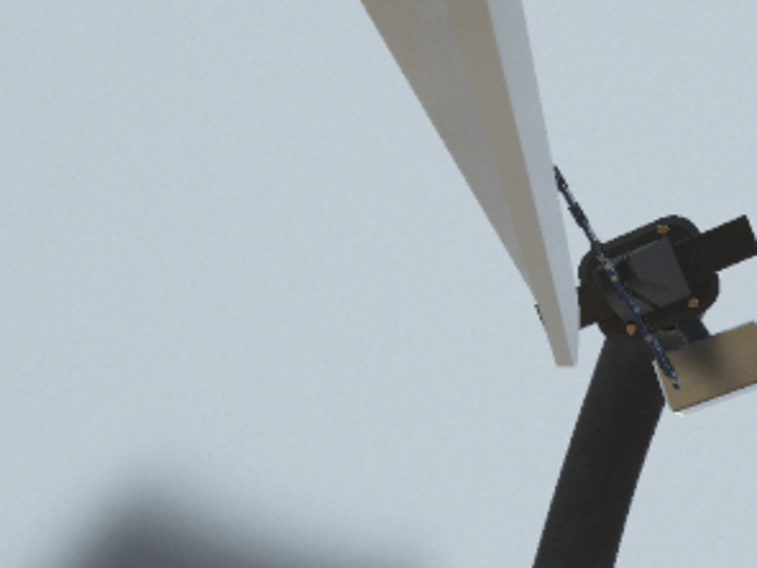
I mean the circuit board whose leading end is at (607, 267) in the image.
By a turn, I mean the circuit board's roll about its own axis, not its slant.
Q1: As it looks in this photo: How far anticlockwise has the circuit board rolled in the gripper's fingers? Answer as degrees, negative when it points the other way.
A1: +7
